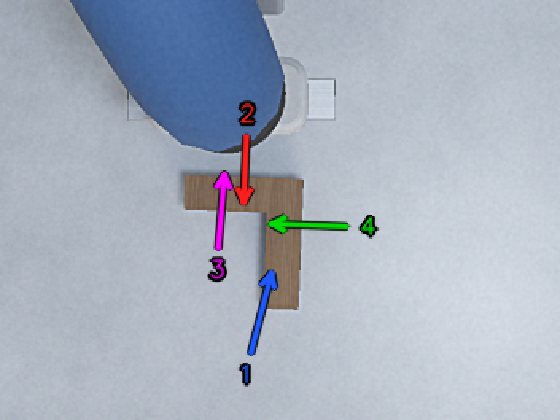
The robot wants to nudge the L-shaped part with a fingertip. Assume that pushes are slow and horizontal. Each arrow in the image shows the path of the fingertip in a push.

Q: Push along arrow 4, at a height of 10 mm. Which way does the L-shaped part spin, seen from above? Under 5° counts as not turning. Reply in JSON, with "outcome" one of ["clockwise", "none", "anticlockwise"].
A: {"outcome": "none"}
